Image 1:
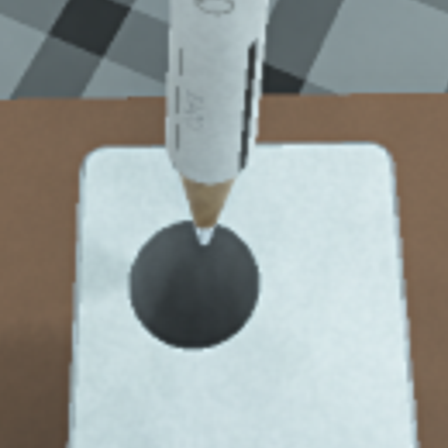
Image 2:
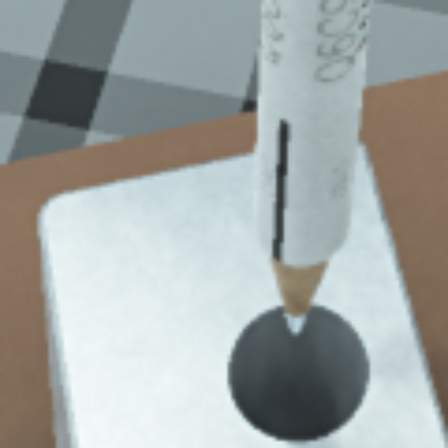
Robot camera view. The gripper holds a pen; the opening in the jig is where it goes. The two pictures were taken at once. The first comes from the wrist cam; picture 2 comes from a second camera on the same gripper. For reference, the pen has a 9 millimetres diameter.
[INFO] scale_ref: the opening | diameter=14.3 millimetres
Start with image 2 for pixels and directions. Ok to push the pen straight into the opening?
Yes. It's lined up and straight, so guide it straight in.
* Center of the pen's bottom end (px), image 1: (203, 241)
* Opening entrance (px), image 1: (194, 283)
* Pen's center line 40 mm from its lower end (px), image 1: (217, 29)
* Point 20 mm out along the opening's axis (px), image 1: (200, 189)
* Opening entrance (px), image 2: (298, 370)
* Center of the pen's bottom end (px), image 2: (295, 329)
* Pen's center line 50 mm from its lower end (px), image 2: (314, 32)
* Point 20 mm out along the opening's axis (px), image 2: (305, 268)
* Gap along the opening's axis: 9.0 mm
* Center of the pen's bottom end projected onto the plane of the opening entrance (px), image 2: (292, 373)
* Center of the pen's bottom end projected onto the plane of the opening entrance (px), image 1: (201, 281)
